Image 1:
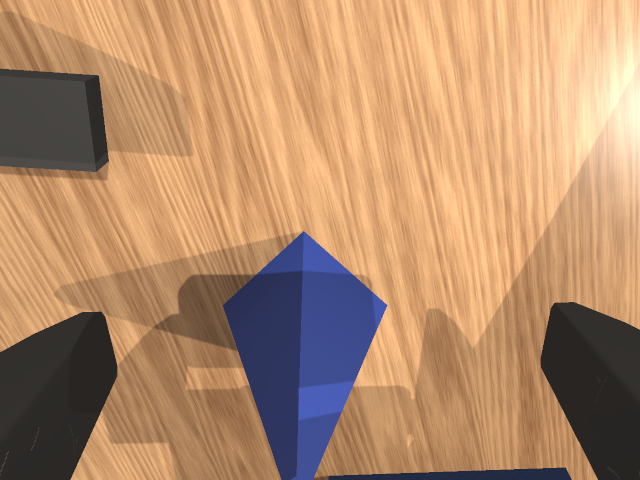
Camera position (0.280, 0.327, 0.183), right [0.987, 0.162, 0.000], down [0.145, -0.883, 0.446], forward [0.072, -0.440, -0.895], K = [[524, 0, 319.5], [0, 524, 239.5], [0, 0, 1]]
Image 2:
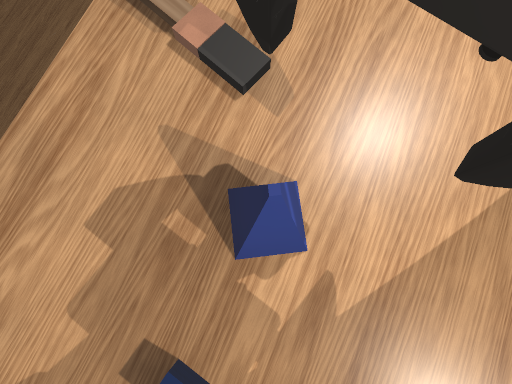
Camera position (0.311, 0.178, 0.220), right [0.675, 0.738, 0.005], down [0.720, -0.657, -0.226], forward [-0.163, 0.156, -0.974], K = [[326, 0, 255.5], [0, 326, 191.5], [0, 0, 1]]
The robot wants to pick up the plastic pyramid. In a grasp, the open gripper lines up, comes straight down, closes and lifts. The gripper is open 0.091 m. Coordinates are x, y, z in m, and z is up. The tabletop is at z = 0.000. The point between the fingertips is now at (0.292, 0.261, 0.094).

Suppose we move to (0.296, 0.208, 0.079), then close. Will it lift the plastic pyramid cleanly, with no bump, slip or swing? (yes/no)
yes
